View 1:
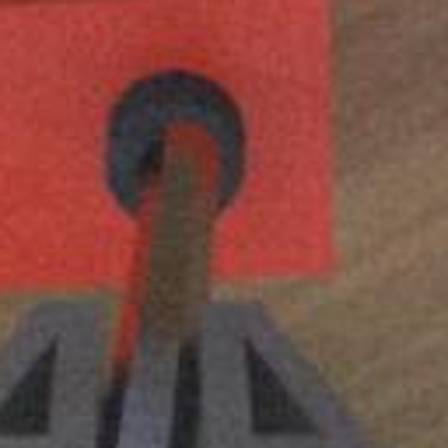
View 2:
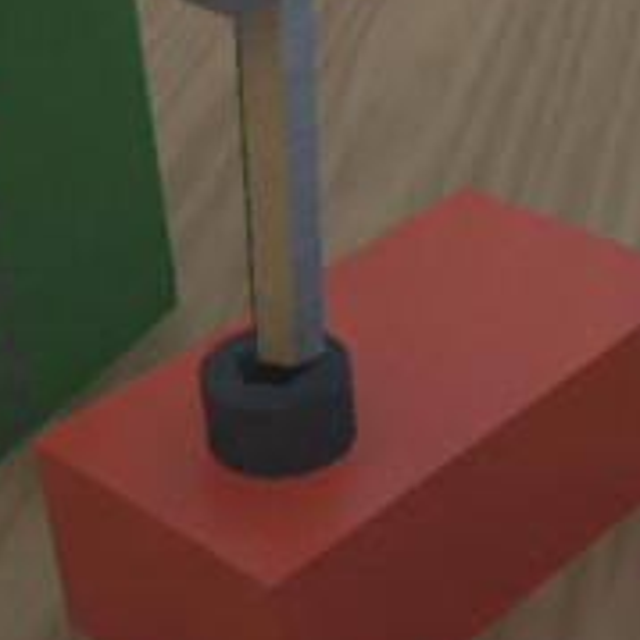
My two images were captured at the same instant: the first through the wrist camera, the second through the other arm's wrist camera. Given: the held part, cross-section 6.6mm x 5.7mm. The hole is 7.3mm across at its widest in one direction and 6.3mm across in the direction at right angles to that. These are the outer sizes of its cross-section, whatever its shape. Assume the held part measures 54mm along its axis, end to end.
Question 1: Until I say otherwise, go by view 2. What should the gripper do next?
Tilt the held part's rear end 3° left, pivoting on its tip. Twist it 5° counterclockwise, as seen from its rear end. Shift the held part 1.4 mm left and 4.1 mm to the far side. Then slide it straight in.
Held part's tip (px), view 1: (186, 151)
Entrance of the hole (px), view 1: (173, 170)
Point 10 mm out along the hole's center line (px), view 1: (170, 221)
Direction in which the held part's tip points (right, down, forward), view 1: [0.08, -0.51, 0.86]
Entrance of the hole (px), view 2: (274, 362)
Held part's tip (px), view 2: (288, 349)
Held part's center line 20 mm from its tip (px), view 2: (279, 142)
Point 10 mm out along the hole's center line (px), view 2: (263, 267)
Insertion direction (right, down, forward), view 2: [0.08, 0.83, 0.55]
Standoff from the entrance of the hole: 3.9 mm
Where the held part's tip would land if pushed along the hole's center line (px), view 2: (292, 386)
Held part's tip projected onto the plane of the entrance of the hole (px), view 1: (187, 132)

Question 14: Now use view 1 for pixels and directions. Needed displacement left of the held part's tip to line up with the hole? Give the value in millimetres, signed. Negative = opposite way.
1.1

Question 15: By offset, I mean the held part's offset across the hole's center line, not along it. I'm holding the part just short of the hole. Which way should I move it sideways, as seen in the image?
Left.

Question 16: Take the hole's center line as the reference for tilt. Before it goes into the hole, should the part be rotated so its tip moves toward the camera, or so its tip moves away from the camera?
It should be rotated so its tip moves toward the camera.

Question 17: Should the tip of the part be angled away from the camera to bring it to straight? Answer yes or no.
no
